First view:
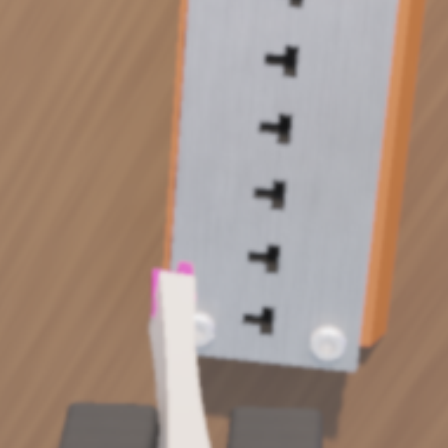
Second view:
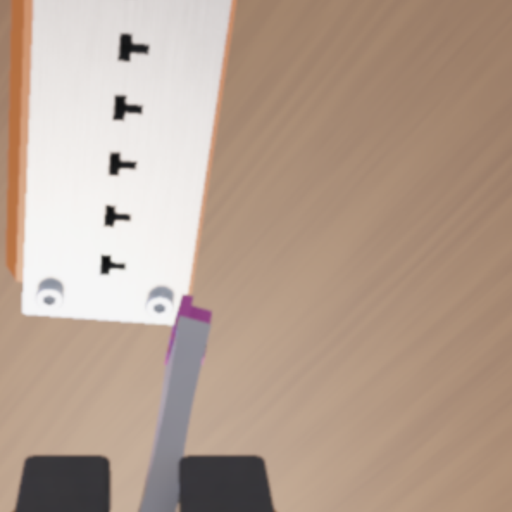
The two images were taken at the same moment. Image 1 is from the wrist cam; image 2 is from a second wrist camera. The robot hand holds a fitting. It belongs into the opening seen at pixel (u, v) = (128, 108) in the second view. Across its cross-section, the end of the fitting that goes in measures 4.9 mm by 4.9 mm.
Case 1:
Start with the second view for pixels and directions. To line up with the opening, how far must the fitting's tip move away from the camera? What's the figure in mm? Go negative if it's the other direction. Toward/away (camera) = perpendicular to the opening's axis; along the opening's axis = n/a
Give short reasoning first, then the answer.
The second view: leading end at [194, 310], opening at [128, 108]
The first view: leading end at [170, 276], opening at [275, 128]
Let g be the gap along the axis, d the offset away from the second view's camera, and s the offset to the right in the second view
s ≈ 10.1 mm
In the second view it looks 27.9 mm out along the axis: 0.47 g + 0.88 d - 0.05 s = 27.9
In the first view it looks 21.3 mm out along the axis: 0.37 g - 0.91 d + 0.18 s = 21.3
Solving: g = 57.1 mm, d = 1.8 mm
So: -1.8

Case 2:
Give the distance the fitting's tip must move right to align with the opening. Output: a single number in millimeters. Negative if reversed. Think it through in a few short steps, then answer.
Leading end at [194, 310], opening at [128, 108]
Gap along the axis ≈ 56.8 mm
Pushed straight in, it lands at [182, 115]
Its miss has a component of 54.5 px right
Scale that way ≈ 5.4 px/mm
Offset = 54.5 / 5.4 = 10.1 mm
So: -10.1

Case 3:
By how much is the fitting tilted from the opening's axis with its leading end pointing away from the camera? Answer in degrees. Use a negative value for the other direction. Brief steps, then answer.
If it were straight, the fitting would be seen about 39° from end-on
It's seen about 39° from end-on
Its tail end leans 39 - 39 = 0°
So: 0

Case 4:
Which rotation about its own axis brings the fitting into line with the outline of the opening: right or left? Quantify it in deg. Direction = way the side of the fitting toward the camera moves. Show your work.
Across its leading end, its midline runs from [178, 305] to [211, 314]
Matched to the opening, that would run from [177, 307] to [211, 313]
So it's rolled about 7° right
So: left, 7°

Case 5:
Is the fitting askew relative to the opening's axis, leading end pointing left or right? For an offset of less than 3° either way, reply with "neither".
right

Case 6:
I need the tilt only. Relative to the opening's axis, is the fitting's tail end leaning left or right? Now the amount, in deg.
left, 9°
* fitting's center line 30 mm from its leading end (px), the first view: [177, 403]
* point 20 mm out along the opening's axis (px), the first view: [267, 175]
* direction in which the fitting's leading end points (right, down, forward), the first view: [-0.08, -0.31, 0.95]
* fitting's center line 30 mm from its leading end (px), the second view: [164, 467]
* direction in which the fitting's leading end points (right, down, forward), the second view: [0.16, -0.57, 0.81]
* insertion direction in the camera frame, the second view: [0.00, -0.58, 0.81]
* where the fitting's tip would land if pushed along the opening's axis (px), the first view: [215, 120]

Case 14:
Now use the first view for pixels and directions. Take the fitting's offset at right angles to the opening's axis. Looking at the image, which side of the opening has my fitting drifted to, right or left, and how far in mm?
Left, 10.2 mm
